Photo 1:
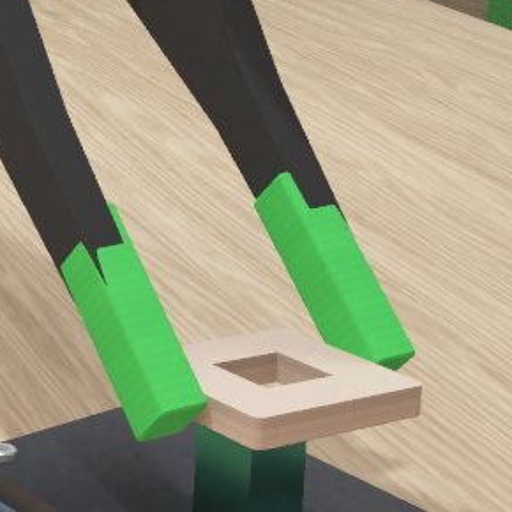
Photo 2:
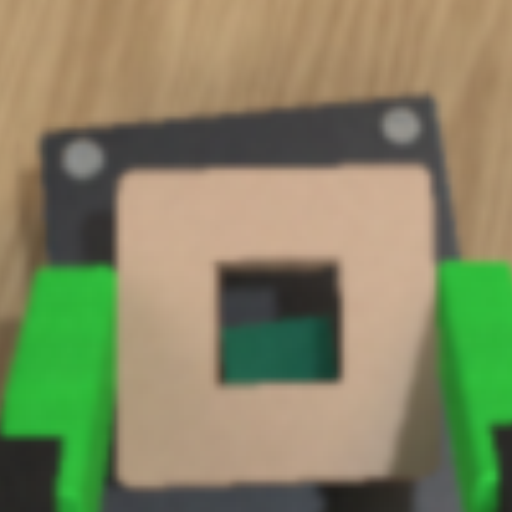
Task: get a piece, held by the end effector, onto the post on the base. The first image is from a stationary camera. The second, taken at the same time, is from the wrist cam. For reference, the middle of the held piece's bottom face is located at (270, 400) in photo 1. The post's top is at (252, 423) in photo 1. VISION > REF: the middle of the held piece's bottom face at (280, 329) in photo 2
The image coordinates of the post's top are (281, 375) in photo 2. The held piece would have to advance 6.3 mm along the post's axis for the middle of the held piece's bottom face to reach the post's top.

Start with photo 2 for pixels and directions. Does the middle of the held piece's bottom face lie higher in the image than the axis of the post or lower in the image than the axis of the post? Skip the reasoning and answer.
higher
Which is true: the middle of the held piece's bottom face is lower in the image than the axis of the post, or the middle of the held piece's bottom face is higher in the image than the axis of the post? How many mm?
4.8 mm higher
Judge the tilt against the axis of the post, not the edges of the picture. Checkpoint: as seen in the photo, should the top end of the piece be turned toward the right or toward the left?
right
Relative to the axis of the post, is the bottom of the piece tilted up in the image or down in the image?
up
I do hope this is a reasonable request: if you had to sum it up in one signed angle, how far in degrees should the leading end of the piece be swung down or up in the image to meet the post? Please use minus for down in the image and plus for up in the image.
-3.6°
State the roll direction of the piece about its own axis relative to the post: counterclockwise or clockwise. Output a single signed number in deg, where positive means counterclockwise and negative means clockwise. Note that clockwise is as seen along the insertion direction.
-5.8
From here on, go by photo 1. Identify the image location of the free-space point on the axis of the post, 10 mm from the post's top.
(255, 373)
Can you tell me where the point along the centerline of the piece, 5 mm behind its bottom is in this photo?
(271, 374)
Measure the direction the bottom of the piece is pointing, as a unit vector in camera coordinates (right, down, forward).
[-0.01, 0.99, 0.17]
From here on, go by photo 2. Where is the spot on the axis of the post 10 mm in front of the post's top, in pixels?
(280, 360)
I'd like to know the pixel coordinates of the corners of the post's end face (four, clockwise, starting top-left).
(220, 328), (329, 315), (343, 422), (231, 437)
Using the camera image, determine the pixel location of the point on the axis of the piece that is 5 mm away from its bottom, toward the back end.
(278, 322)
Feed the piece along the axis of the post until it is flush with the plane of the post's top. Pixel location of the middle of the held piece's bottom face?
(281, 339)
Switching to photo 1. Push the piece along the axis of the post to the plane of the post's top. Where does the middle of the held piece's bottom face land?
(268, 432)
